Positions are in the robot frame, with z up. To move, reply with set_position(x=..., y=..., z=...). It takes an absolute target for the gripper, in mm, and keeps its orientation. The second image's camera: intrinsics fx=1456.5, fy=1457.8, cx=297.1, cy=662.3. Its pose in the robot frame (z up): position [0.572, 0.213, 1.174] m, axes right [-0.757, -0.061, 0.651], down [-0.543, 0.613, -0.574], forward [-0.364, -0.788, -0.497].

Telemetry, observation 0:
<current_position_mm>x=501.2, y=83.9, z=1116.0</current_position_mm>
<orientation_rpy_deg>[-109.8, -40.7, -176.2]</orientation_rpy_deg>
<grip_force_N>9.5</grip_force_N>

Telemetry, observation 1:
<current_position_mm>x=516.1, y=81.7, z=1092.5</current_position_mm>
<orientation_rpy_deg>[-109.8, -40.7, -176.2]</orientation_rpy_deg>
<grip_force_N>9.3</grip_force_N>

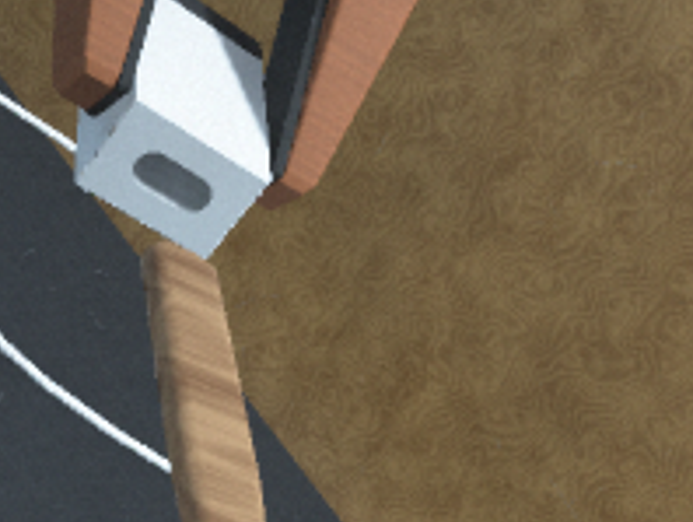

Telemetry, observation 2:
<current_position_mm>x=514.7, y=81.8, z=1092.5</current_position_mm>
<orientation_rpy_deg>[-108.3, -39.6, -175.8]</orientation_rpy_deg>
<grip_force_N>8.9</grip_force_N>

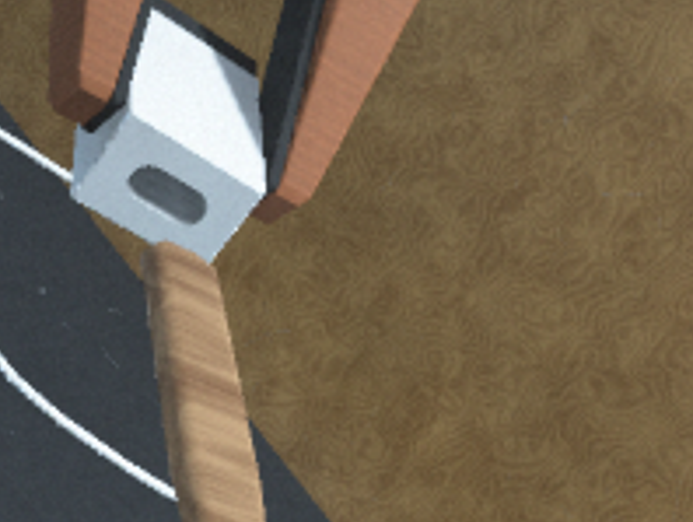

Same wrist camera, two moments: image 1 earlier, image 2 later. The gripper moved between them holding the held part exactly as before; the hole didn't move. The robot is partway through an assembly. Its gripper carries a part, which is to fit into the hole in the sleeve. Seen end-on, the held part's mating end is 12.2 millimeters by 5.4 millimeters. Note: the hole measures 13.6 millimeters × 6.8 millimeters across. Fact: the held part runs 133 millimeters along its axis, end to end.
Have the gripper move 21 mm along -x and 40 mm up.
set_position(x=493.7, y=81.8, z=1132.5)
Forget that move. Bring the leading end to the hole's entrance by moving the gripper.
set_position(x=519.1, y=64.9, z=1092.4)
